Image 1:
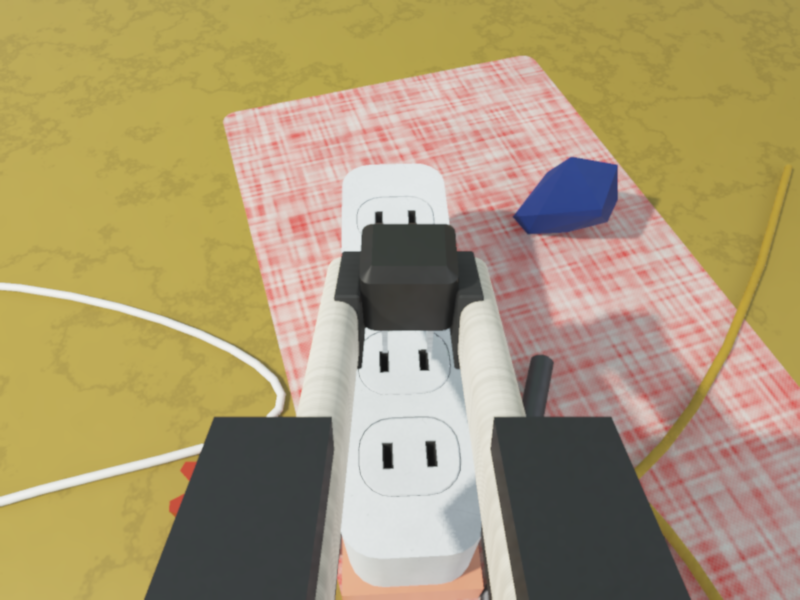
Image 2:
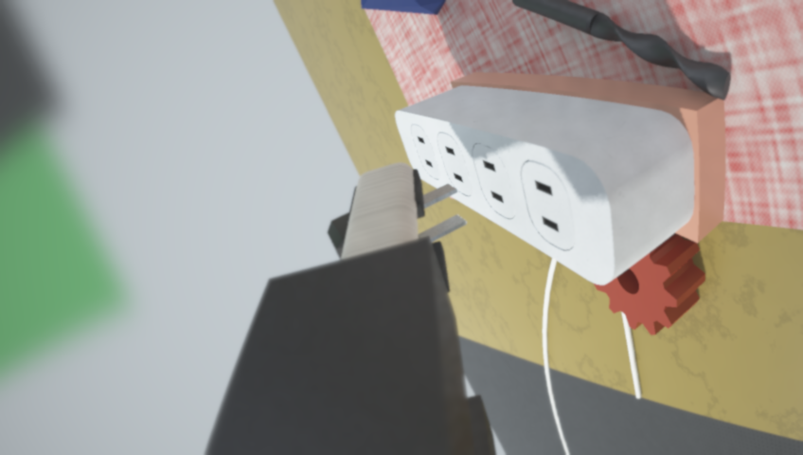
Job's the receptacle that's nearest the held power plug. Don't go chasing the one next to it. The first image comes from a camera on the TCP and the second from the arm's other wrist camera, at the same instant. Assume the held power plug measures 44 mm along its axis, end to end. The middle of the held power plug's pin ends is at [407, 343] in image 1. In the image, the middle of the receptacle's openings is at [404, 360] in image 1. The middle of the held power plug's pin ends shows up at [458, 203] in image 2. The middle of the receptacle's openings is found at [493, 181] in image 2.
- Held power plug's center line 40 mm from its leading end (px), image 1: [408, 255]
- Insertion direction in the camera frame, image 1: [0.00, 0.58, 0.81]
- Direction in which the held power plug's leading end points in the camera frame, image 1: [0.00, 0.58, 0.81]
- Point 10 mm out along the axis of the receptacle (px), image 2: [470, 192]
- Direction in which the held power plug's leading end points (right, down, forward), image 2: [0.88, -0.44, 0.19]
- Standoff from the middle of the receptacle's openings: 17 mm
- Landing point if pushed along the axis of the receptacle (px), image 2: [499, 183]
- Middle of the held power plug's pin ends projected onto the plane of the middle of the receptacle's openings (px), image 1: [406, 372]
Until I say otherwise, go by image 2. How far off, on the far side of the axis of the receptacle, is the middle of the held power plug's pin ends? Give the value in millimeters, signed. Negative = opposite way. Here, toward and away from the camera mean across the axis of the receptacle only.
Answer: -4
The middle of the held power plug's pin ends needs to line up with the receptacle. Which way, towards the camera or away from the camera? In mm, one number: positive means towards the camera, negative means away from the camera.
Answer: -4
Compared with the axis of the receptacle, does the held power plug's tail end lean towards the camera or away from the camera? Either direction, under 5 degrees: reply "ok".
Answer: ok
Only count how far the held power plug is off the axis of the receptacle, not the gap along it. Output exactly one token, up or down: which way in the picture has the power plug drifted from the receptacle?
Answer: down
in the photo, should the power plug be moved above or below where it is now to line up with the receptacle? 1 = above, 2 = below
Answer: 1
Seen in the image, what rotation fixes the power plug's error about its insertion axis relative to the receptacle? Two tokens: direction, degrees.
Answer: anticlockwise 3
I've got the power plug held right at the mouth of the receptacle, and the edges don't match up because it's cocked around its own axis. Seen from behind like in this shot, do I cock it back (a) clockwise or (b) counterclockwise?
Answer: b
